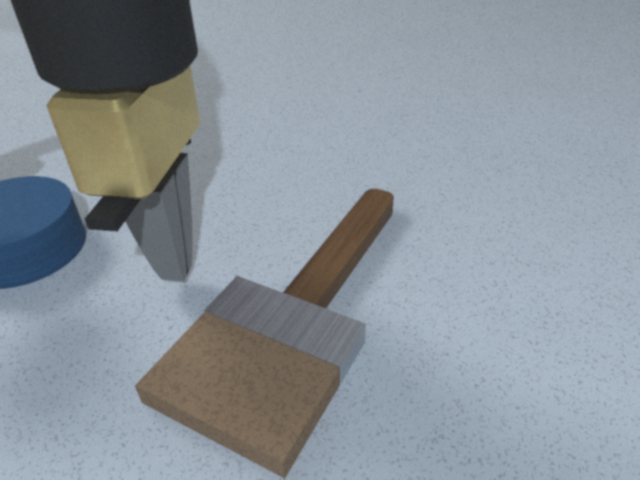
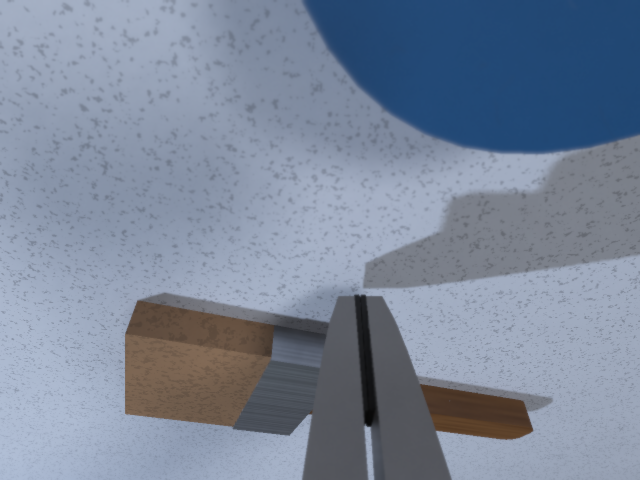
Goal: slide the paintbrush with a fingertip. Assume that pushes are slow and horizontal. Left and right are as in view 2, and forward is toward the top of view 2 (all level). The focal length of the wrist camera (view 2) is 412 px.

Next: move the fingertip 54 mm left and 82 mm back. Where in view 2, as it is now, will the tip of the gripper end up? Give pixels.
(222, 410)

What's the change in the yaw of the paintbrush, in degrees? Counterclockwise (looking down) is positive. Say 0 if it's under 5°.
36
